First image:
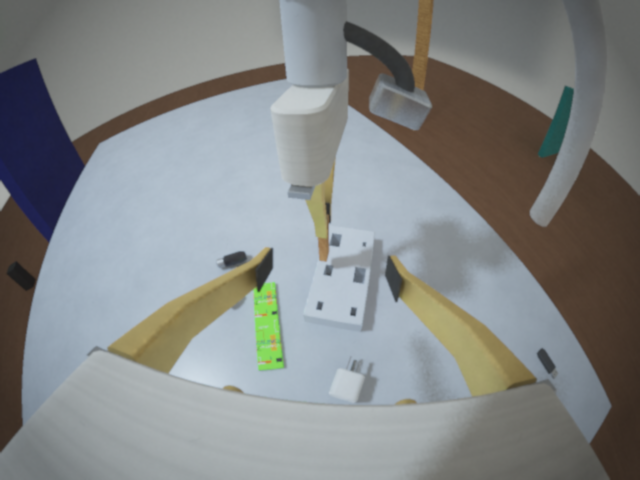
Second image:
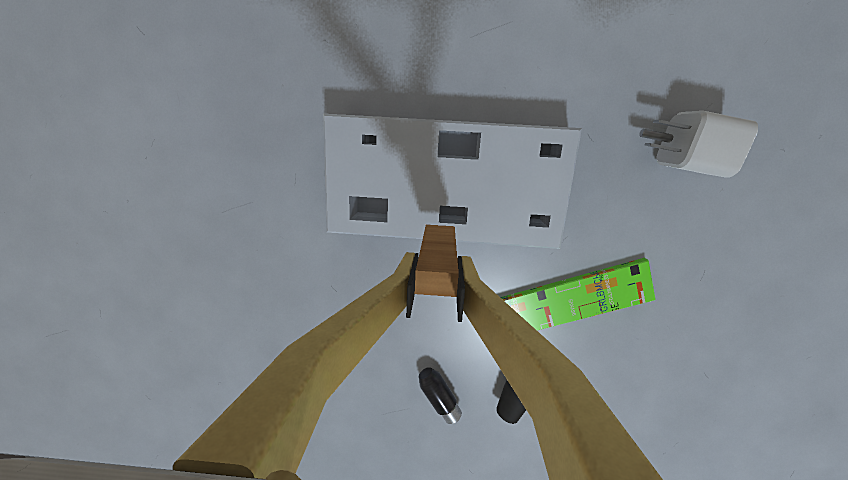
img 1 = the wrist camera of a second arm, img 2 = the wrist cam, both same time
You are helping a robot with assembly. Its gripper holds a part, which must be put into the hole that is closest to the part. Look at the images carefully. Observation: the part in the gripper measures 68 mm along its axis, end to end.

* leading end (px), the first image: [324, 256]
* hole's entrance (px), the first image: [328, 270]
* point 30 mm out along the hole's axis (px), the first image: [328, 257]
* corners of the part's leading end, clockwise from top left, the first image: [321, 250], [329, 251], [326, 262], [319, 260]
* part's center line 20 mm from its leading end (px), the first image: [323, 246]
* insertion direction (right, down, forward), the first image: [0.04, 0.63, 0.77]
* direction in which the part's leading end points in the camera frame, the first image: [0.04, 0.63, 0.77]
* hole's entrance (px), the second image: [453, 215]
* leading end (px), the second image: [439, 233]
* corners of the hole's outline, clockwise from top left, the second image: [439, 205], [468, 207], [466, 224], [438, 222]
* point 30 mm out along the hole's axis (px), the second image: [454, 228]
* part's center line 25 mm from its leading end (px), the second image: [438, 247]
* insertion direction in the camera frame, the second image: [0.06, -0.30, 0.95]
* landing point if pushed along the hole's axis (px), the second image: [440, 224]
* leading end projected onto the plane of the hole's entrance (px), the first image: [324, 264]
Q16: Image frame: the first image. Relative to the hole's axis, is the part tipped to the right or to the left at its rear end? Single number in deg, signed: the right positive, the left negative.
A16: 0.0
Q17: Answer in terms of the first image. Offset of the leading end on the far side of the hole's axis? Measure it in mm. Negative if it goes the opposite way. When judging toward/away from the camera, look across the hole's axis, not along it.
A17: 8.8
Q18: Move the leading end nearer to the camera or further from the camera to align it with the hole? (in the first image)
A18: nearer
